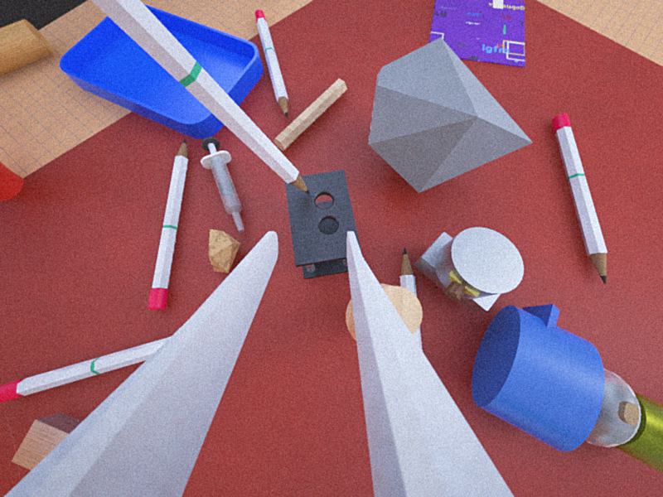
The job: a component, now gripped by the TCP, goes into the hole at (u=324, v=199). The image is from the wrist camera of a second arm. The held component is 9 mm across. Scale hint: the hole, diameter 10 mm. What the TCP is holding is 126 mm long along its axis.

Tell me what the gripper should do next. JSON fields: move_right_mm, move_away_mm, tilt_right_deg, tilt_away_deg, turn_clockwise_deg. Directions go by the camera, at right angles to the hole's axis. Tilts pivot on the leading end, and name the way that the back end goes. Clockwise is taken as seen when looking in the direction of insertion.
{"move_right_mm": 7.4, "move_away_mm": -5.0, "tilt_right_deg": 22, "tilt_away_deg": -5, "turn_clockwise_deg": 0}
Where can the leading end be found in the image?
x=309, y=193
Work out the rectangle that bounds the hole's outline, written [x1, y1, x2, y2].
[314, 191, 333, 208]
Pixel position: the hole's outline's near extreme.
x=325, y=208
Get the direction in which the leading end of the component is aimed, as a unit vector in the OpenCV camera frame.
[0.41, 0.30, 0.86]
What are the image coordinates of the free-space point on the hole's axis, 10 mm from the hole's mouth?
x=323, y=190
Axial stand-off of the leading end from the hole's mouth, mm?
0 mm
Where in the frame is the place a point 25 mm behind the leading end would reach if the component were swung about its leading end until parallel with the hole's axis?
x=303, y=165
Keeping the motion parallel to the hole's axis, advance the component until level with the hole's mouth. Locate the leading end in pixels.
x=309, y=193
